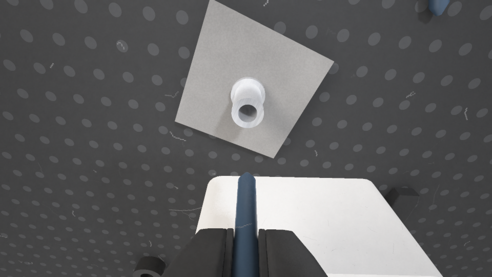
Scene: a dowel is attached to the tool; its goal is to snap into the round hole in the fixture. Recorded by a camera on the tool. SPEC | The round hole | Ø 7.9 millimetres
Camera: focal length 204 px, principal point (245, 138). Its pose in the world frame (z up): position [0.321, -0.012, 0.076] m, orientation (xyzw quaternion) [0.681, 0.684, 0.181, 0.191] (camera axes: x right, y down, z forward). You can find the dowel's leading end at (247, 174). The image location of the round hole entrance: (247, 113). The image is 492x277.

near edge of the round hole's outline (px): (247, 104)
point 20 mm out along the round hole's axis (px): (247, 138)
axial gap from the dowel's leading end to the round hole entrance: 15.2 mm
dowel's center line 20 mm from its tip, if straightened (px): (246, 217)
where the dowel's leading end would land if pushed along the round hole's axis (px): (247, 152)

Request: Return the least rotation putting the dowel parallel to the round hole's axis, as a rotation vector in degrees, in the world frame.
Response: [0, 0, 0]

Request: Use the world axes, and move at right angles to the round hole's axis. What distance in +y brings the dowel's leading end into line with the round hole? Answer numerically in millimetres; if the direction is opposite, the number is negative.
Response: 0.1

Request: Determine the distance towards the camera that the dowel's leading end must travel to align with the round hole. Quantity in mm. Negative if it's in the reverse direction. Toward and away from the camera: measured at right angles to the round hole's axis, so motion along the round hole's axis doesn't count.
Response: 18.9

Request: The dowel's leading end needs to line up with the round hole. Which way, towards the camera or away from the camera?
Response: towards

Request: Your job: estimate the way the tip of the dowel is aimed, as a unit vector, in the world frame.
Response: [0.00, 0.00, -1.00]
